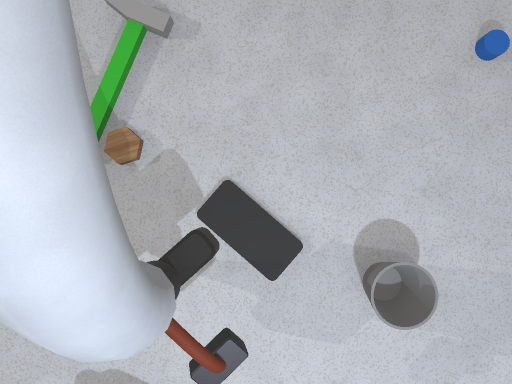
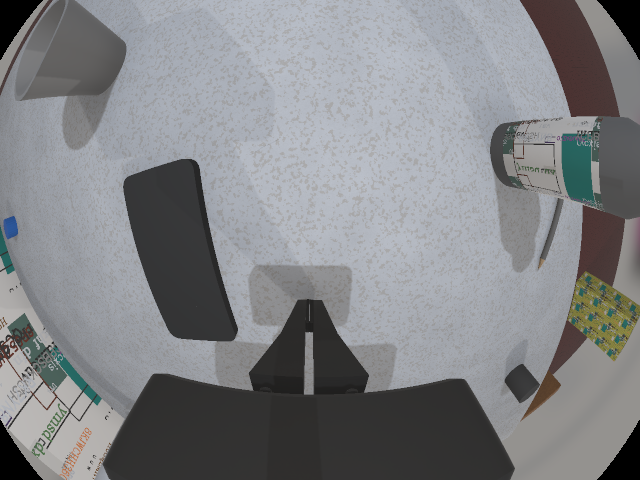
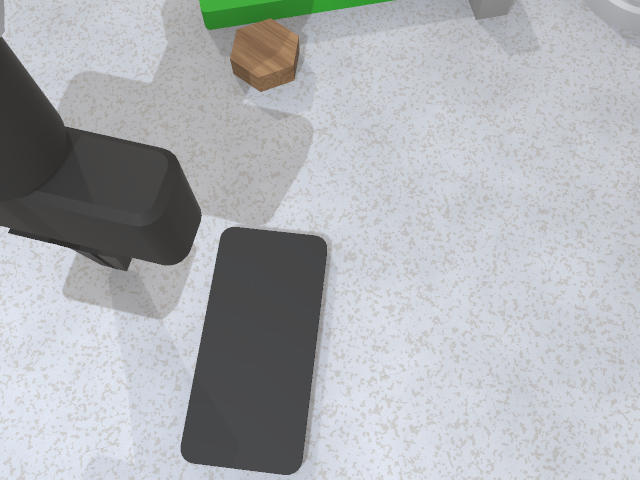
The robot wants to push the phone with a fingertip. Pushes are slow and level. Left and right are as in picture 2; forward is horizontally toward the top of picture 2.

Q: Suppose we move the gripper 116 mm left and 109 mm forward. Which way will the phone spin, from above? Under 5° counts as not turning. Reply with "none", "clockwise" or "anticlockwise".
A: anticlockwise
